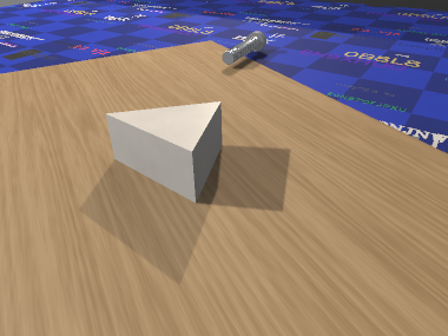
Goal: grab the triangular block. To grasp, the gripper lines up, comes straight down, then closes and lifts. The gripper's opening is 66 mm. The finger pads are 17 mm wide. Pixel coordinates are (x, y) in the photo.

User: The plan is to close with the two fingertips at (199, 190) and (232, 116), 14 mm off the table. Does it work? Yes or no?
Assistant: Yes
